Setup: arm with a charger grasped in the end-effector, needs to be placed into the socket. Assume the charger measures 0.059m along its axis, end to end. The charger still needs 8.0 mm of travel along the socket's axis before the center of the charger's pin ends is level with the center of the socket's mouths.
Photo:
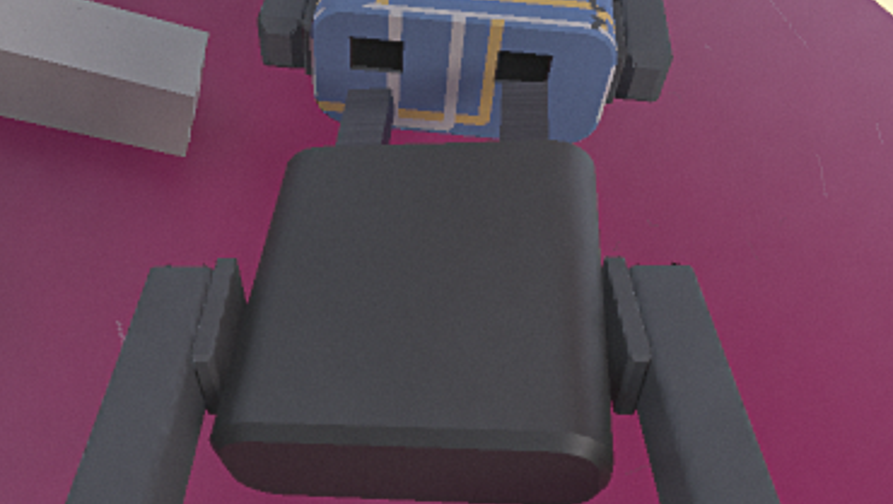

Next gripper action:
Turn the charger 9.4 deg clockwise, as seen from its rear end. Then push it straight in.
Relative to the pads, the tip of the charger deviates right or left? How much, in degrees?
5.3 deg right
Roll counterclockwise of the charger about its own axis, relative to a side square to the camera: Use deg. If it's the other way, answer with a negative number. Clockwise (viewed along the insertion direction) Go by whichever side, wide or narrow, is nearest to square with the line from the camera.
+10.1
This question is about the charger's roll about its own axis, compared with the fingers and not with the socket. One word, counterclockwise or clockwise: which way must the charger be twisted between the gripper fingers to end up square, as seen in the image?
clockwise
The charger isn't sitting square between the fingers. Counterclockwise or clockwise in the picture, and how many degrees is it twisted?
Counterclockwise, 6.5°
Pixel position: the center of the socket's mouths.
[449, 62]
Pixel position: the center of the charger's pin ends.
[447, 94]
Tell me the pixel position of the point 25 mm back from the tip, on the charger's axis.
[433, 222]
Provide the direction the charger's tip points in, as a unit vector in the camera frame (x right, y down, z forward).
[0.10, -0.79, 0.61]
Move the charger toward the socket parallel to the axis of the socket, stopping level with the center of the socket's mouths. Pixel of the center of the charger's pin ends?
[451, 61]
